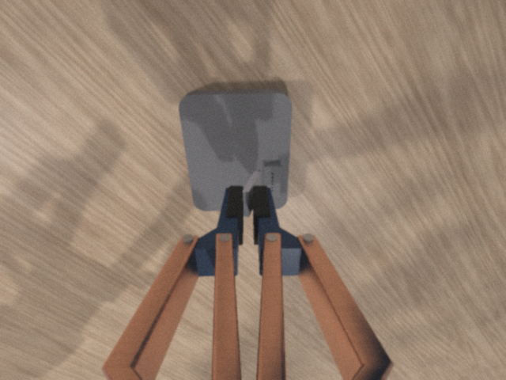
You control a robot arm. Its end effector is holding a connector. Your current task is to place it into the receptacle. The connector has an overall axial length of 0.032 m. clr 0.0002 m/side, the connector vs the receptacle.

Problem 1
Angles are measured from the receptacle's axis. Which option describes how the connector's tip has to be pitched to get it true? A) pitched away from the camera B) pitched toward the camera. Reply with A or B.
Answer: B
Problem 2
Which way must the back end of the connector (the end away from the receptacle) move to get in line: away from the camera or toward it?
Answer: Away from the camera
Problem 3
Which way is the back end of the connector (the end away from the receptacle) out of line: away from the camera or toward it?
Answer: Toward it
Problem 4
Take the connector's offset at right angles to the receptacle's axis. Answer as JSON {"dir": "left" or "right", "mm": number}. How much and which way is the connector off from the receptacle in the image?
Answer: {"dir": "left", "mm": 8}
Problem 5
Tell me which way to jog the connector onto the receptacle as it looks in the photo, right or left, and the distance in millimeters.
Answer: Right, 8 millimeters
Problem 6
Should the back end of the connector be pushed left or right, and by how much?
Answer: Right, 15°
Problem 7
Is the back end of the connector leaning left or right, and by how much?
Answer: Left, 15°
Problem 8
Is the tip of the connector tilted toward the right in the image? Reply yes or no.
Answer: yes
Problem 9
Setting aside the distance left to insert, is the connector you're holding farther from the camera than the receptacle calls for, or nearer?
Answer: Nearer
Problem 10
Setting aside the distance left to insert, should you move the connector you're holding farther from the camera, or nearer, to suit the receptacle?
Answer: Farther
